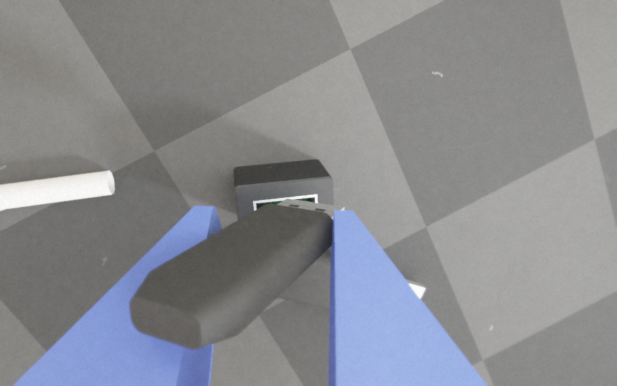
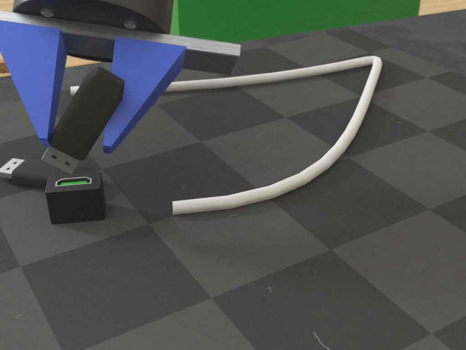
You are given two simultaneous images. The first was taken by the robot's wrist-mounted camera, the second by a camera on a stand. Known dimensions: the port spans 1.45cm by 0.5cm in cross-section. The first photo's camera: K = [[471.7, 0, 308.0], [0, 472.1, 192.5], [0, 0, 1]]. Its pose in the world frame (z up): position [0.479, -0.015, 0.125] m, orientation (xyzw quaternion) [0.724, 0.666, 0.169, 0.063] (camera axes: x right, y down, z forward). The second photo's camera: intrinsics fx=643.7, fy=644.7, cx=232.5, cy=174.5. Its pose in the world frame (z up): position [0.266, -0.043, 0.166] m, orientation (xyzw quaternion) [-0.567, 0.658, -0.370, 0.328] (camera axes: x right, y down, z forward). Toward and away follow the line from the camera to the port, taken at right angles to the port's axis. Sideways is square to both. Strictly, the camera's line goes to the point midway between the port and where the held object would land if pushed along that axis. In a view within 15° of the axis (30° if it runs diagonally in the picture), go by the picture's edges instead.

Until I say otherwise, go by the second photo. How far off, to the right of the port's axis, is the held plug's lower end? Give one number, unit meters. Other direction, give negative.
-0.0058
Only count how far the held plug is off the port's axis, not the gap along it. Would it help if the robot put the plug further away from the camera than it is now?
Yes
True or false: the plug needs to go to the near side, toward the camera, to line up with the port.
False
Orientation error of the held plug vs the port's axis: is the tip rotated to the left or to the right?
left
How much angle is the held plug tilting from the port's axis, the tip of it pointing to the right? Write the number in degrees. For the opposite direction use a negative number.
-33
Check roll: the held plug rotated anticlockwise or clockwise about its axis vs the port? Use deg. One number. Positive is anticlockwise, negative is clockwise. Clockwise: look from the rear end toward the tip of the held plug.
-3
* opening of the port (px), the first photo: [286, 209]
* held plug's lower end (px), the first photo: [315, 211]
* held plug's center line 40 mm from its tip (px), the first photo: [205, 292]
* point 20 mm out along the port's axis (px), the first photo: [297, 243]
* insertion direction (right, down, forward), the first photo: [-0.16, -0.32, 0.93]
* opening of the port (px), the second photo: [73, 181]
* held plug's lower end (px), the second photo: [57, 164]
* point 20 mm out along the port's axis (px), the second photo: [67, 141]
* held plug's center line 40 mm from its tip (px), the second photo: [100, 93]
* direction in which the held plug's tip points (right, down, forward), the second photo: [-0.56, 0.73, 0.40]
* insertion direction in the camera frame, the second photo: [0.01, 0.86, 0.51]
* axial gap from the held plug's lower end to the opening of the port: 0.0105 m
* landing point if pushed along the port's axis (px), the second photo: [60, 185]
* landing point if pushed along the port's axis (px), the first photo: [307, 196]
